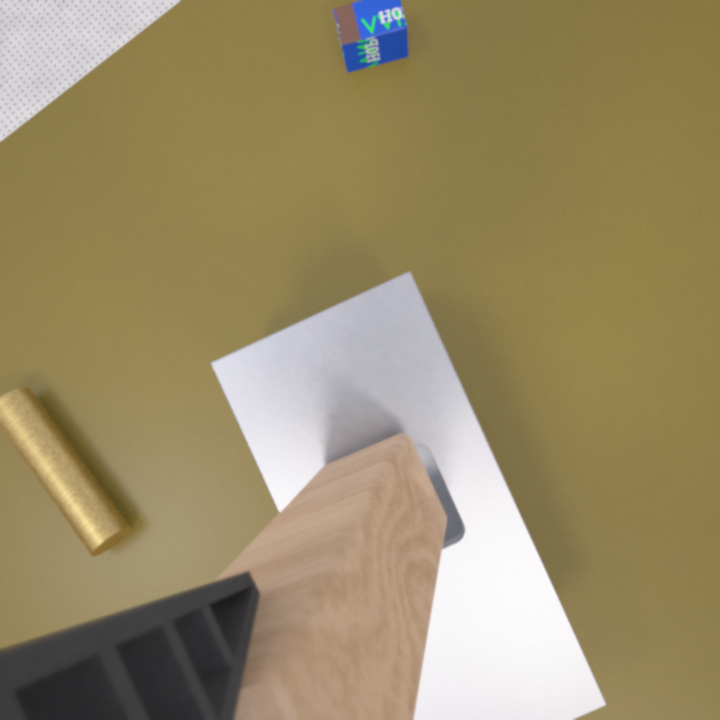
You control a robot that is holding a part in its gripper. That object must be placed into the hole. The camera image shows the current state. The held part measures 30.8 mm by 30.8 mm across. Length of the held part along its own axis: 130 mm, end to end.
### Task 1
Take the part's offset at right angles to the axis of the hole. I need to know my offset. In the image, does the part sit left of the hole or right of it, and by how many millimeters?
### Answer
Left of it, 5 mm
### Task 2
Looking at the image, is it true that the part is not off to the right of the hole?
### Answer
Yes
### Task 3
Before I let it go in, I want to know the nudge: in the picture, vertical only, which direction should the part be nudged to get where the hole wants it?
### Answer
Down
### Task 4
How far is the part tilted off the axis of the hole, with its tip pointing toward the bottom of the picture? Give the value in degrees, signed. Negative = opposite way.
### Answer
-4
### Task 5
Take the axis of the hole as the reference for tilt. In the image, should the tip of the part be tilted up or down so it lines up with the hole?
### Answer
down
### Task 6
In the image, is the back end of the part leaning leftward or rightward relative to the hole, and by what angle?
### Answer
Leftward, 10°
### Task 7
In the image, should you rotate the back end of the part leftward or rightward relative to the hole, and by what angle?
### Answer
Rightward, 10°
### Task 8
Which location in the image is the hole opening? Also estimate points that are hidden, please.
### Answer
(397, 510)
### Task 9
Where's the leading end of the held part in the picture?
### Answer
(383, 494)
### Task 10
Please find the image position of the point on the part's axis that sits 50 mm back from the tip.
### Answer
(350, 558)
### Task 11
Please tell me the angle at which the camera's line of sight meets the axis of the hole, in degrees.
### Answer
14 degrees
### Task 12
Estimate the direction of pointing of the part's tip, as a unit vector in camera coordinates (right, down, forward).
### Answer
[0.19, -0.10, 0.98]
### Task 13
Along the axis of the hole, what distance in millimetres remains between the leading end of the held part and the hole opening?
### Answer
Hard to tell when looking along the axis: roughly 1 to 23 mm. A side view would help.
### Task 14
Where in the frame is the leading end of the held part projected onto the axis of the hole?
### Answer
(398, 515)
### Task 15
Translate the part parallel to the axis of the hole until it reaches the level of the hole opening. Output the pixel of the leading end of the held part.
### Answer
(382, 489)
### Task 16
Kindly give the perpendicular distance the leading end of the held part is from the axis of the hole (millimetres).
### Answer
8 mm
